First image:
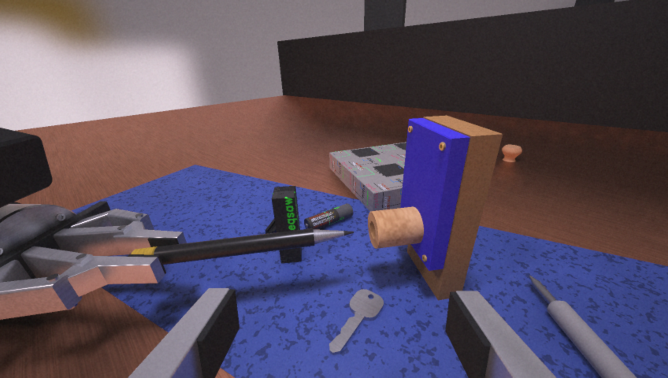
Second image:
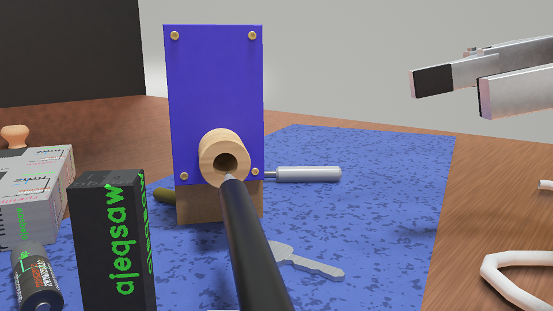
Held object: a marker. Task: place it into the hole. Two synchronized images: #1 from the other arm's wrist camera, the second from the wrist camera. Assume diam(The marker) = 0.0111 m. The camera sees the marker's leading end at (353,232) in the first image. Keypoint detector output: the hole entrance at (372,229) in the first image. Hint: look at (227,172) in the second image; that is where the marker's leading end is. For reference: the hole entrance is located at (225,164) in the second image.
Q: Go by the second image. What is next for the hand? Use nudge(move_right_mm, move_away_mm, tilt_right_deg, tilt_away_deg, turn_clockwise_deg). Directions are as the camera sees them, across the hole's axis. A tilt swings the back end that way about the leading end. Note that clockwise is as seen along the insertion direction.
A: nudge(0.3, 0.0, 0, 0, 0)
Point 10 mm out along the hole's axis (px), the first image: (357,231)
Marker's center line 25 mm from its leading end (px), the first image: (315,236)
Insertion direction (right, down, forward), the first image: [0.99, -0.10, 0.13]
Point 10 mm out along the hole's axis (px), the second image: (227,170)
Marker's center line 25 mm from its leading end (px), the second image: (232,191)
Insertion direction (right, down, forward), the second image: [-0.20, -0.25, 0.95]
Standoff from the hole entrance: 0.0129 m
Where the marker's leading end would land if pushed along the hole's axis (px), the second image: (224,165)
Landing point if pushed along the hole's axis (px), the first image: (372,229)
